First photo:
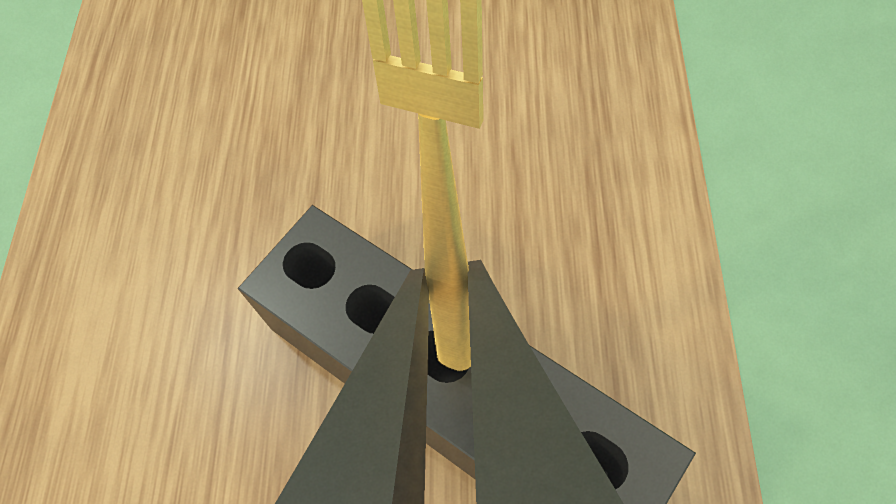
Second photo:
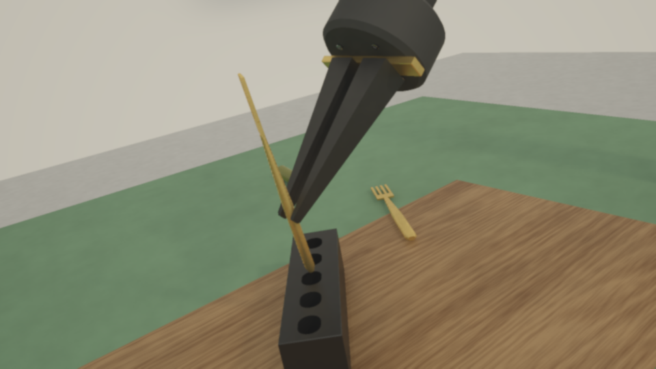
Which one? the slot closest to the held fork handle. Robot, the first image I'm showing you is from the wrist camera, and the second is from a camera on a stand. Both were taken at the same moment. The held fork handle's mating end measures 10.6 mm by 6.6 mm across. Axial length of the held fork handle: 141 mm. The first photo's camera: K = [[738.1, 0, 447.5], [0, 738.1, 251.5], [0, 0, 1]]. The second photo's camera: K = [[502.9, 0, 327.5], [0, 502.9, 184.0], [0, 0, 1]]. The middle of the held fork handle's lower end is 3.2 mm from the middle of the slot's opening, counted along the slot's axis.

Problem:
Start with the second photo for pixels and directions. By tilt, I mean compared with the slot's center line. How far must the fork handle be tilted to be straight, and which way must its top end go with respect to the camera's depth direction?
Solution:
2 degrees, top end away from the camera
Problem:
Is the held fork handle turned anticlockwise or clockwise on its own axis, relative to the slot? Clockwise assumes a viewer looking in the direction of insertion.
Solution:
Anticlockwise
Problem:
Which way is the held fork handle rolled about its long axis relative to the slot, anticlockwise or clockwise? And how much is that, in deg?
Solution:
15° anticlockwise
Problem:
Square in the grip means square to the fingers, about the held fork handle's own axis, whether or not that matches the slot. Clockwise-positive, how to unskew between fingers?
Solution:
-26°
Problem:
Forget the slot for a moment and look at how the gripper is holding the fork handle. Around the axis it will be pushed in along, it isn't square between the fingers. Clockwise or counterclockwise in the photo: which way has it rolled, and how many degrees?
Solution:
clockwise, 26 degrees
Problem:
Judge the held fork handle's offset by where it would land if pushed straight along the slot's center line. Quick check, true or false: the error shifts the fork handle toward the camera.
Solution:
False
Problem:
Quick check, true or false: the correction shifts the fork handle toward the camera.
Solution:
True
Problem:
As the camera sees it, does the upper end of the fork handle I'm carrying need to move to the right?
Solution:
Yes
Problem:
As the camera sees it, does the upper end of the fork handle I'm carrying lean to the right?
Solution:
No
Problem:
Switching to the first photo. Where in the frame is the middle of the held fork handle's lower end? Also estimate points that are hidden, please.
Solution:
(456, 363)
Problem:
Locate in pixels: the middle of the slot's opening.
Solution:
(441, 355)
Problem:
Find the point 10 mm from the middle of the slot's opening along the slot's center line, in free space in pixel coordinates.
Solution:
(438, 344)
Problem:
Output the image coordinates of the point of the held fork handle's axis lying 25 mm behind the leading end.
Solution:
(452, 322)
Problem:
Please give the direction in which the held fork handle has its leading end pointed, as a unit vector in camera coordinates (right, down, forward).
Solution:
[0.05, 0.55, 0.83]
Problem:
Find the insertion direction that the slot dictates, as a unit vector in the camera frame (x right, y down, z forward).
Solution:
[0.07, 0.44, 0.90]
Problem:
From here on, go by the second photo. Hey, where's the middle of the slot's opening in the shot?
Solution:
(311, 278)
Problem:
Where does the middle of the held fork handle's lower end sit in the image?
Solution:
(311, 270)
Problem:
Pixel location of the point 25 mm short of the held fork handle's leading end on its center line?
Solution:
(300, 239)
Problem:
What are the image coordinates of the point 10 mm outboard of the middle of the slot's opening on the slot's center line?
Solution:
(308, 265)
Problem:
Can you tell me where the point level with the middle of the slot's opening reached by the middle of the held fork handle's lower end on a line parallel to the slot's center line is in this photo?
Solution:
(311, 273)
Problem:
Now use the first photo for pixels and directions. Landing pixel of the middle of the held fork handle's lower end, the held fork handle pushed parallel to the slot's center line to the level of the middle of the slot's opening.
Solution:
(456, 366)
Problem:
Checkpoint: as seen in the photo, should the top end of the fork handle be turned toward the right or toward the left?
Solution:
left
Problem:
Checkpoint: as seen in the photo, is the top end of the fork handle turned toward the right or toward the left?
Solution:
right
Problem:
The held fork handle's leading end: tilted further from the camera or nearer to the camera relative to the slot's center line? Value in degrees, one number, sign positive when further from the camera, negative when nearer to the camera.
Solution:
-7
